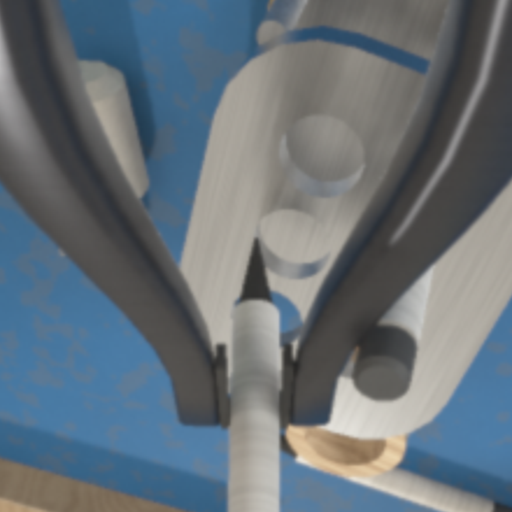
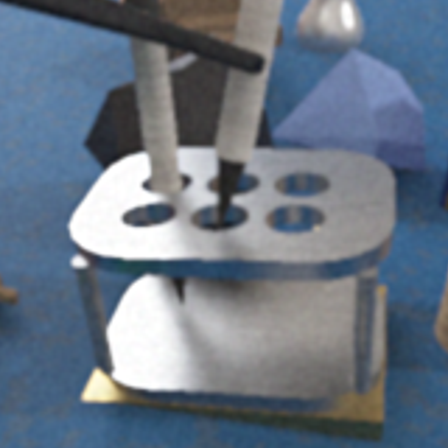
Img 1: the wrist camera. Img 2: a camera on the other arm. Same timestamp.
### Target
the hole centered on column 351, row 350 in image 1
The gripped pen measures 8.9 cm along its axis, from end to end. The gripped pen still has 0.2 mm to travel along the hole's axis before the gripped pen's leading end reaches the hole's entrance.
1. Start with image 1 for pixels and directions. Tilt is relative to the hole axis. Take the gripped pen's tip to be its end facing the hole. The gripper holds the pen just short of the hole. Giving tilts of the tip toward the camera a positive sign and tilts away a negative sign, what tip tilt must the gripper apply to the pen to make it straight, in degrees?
-13°
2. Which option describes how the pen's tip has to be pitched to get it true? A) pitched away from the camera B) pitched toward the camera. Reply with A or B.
A
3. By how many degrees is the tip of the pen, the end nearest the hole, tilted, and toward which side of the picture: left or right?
15° to the left
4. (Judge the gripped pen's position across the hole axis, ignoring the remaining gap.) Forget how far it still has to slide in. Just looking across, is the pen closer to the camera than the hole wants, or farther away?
closer
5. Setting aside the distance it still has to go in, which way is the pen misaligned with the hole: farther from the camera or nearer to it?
Nearer
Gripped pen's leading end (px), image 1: x=256, y=238
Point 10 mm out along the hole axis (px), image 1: x=343, y=383
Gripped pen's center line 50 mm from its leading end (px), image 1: x=253, y=480
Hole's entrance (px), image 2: x=302, y=184
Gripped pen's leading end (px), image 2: x=218, y=229
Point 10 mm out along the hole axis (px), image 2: x=302, y=147
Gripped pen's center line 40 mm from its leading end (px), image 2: x=253, y=48
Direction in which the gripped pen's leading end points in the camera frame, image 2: [-0.18, 0.89, 0.41]
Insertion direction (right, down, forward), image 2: [0.08, 0.79, 0.61]
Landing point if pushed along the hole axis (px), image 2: x=219, y=230
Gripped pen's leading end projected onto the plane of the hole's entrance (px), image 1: x=256, y=238
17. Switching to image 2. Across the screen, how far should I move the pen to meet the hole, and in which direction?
21 mm to the right
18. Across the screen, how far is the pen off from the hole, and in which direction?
21 mm to the left
